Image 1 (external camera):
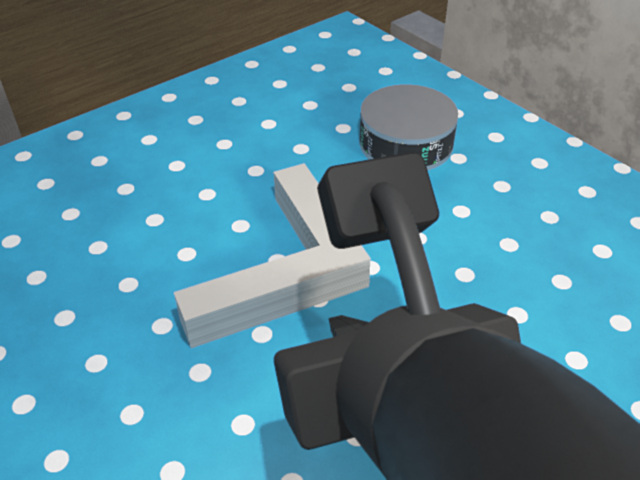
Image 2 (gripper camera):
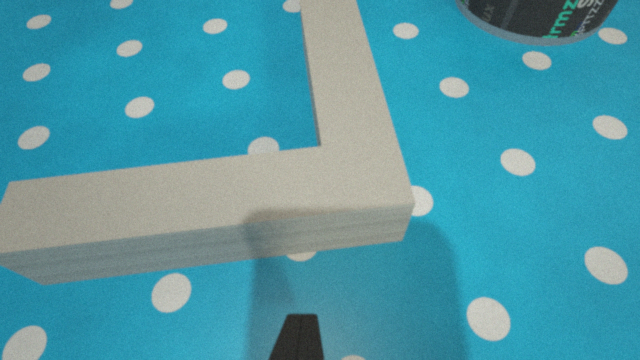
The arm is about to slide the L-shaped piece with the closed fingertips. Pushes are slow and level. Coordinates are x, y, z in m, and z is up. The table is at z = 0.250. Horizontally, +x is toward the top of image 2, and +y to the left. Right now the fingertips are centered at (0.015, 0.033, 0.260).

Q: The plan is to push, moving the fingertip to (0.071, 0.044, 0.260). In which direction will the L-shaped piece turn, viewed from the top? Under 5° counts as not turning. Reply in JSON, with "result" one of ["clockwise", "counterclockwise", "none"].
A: {"result": "none"}

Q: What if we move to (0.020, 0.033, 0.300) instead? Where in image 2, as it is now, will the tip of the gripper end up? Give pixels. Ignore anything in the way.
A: (291, 259)

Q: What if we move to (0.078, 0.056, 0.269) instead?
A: (245, 147)

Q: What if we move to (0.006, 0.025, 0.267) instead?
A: (327, 349)
